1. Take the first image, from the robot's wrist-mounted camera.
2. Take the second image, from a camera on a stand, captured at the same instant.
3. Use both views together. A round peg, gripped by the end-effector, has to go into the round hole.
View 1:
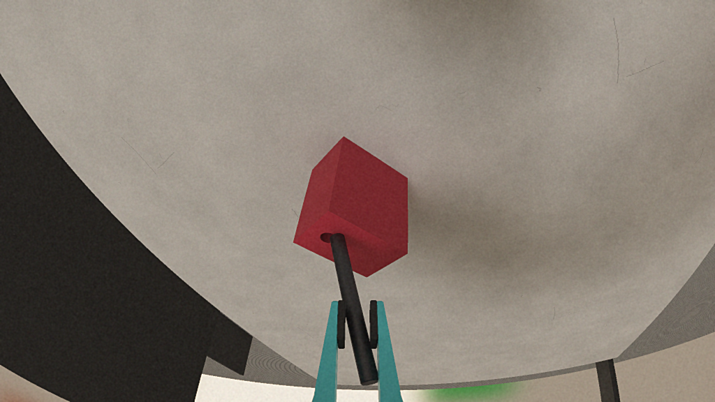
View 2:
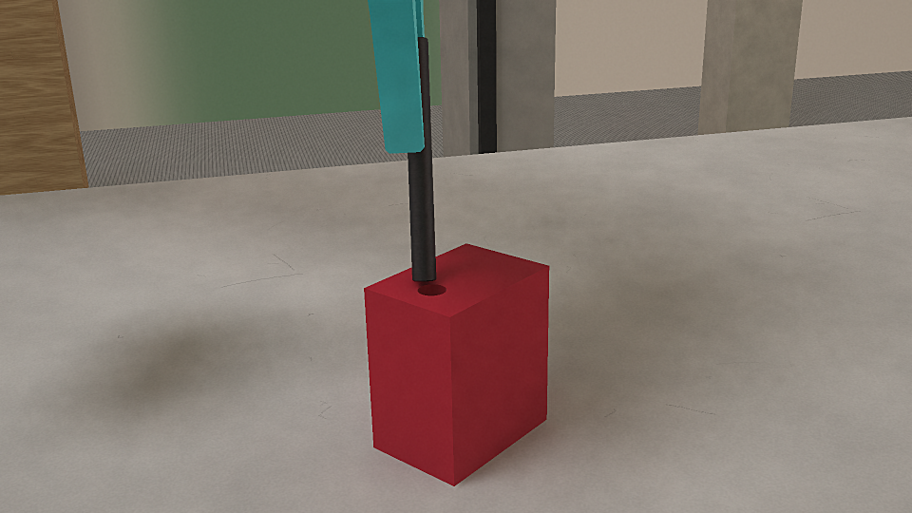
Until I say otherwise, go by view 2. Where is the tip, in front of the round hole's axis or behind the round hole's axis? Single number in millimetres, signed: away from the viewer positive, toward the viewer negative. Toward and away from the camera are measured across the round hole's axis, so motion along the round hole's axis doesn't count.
+4
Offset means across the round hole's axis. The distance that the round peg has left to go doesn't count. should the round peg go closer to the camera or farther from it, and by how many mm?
closer to the camera, 4 mm
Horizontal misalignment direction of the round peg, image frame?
left
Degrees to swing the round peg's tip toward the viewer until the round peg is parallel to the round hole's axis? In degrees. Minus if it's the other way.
-17
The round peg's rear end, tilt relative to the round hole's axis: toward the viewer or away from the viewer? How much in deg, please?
17° away
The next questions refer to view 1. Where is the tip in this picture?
[337, 237]
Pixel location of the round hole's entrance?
[328, 238]
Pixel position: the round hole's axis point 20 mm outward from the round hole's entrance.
[321, 278]
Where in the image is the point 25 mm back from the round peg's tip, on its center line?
[348, 288]
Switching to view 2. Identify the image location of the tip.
[424, 280]
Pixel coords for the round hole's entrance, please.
[432, 290]
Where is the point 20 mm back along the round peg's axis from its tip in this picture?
[421, 204]
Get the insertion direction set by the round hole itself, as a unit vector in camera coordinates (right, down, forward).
[0.02, 0.94, 0.35]
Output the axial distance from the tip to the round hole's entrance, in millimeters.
1
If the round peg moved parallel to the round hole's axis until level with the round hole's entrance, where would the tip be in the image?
[424, 284]
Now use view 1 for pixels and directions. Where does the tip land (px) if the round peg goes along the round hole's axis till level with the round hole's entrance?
[337, 235]
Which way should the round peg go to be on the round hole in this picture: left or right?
left
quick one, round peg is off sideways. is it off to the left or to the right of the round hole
to the right
